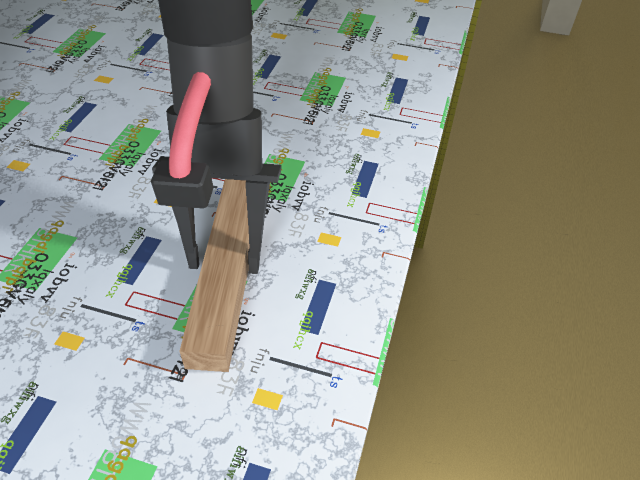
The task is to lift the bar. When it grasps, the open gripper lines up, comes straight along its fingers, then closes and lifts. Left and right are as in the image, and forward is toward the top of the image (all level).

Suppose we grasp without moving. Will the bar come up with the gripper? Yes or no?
Yes
